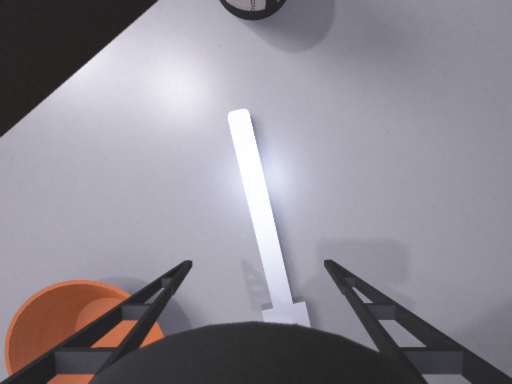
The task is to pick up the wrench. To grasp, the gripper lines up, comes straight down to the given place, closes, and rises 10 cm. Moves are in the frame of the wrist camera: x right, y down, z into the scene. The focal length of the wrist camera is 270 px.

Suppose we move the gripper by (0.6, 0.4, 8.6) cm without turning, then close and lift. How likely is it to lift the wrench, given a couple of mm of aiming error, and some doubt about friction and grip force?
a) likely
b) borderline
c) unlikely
a

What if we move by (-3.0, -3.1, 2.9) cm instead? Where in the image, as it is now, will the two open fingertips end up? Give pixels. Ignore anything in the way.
(160, 209) and (272, 209)

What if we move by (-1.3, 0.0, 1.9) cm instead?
(179, 255) and (297, 255)

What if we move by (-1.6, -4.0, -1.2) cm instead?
(159, 197) and (301, 196)

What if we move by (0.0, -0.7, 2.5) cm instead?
(200, 243) and (315, 242)
